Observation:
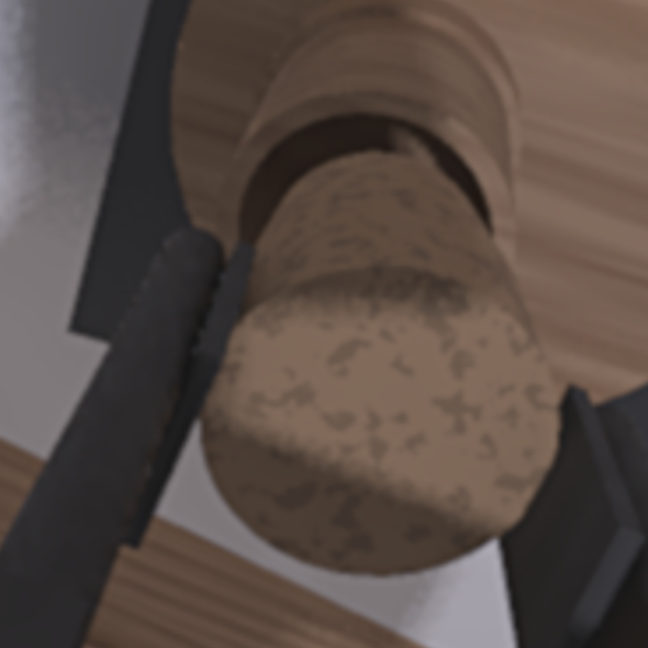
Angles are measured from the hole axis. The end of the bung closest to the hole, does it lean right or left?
It leans left.

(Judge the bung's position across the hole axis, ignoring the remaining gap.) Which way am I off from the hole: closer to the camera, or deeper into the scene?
Closer to the camera.

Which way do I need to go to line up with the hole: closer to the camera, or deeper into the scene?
Deeper into the scene.

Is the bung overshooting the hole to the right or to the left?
right

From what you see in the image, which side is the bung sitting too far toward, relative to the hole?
The right

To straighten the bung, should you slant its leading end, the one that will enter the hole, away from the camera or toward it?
away

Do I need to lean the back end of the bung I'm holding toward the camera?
Yes.
